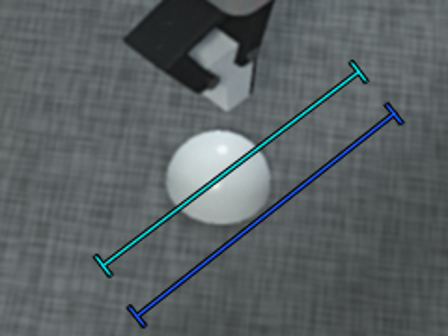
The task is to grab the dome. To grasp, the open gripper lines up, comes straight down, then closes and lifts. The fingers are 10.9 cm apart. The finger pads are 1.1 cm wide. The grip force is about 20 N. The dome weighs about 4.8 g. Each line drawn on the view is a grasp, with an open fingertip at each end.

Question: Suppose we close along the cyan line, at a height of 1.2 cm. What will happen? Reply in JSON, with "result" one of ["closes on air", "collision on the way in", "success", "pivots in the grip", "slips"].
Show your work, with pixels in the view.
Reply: Open fingertips: (103, 265) and (358, 71)
Way in: clear.
The fingers overlap it by 0.4 cm from their tips.
They meet a corner or a slope.
That's too steep for friction to hold.
Answer: {"result": "slips"}
